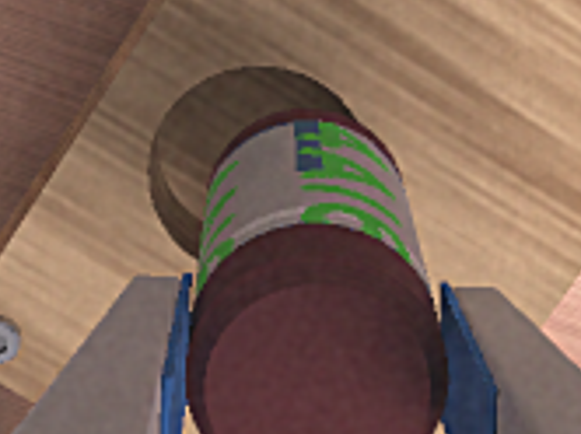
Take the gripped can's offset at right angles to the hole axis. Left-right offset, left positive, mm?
-5.7 mm

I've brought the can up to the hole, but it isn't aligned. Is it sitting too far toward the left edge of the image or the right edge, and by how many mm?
The right edge, 5.7 mm

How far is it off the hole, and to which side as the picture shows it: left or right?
5.7 mm to the right

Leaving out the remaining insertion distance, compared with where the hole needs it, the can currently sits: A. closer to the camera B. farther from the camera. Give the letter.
B

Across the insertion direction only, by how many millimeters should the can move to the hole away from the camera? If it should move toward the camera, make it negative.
-3.0 mm

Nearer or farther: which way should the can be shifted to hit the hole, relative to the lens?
Nearer
